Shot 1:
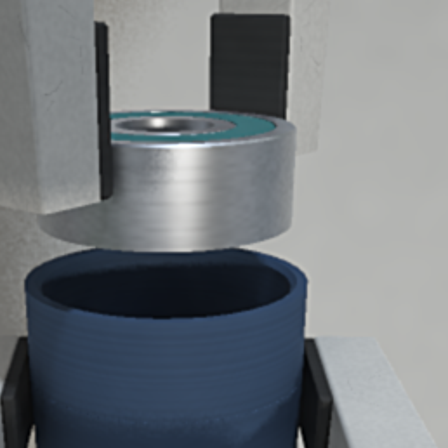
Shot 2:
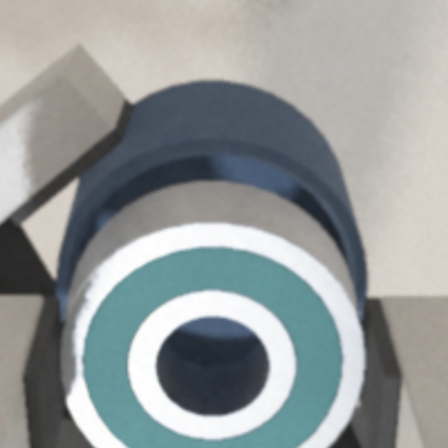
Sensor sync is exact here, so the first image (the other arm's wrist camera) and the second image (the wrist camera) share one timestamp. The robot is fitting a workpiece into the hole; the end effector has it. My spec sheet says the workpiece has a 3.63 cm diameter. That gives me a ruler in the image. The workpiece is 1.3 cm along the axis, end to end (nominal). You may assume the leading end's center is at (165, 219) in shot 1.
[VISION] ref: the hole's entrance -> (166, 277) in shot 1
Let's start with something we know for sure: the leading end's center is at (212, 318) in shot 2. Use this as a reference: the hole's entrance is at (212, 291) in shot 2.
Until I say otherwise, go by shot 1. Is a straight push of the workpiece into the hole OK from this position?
Yes. It's lined up and straight, so push it straight in.
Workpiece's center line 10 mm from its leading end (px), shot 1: (164, 148)
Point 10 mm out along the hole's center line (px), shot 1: (165, 209)
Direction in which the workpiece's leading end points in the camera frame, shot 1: [0.00, 0.91, 0.42]
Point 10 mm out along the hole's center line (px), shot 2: (212, 324)
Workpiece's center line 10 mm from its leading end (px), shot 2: (212, 355)
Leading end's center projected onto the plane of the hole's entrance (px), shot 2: (211, 290)
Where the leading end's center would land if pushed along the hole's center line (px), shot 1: (165, 277)
